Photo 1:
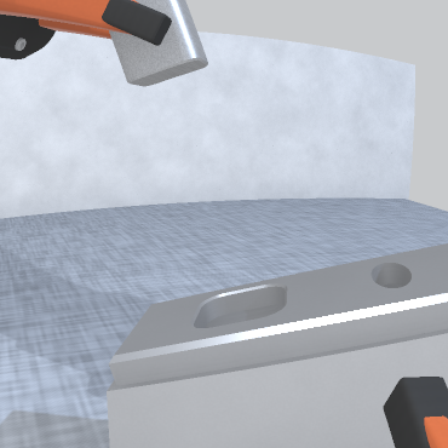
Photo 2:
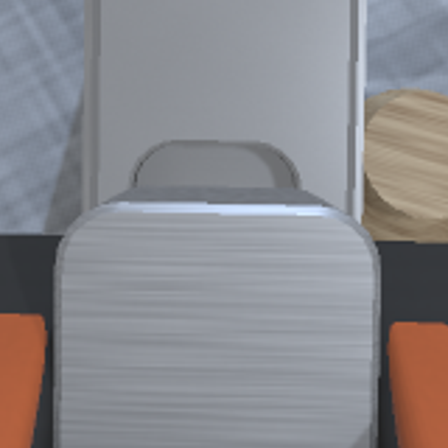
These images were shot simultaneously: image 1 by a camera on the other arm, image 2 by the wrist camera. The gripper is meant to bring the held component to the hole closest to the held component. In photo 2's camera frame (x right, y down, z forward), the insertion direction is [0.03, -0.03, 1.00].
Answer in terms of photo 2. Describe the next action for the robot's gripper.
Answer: It's lined up and straight, so push it straight in.
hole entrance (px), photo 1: [240, 304]
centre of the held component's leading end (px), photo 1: [169, 73]
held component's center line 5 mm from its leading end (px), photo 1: [164, 58]
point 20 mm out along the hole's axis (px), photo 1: [224, 245]
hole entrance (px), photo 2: [213, 227]
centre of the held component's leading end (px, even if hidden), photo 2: [217, 305]
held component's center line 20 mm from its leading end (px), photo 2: [215, 357]
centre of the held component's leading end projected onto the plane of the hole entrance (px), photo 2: [218, 226]
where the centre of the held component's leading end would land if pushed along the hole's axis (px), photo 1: [240, 305]
